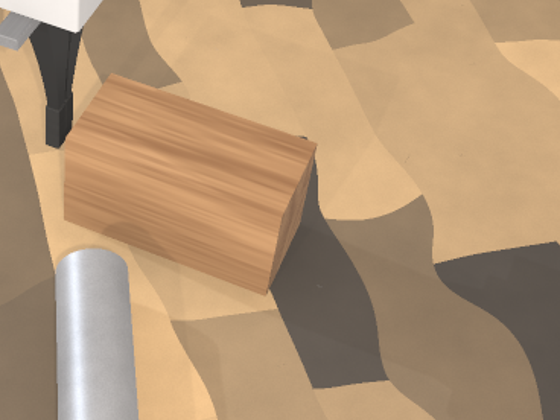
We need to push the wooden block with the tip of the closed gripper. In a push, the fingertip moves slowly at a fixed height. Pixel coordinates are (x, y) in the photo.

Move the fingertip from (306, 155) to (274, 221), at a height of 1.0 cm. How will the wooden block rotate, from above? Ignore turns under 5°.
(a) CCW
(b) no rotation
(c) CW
c
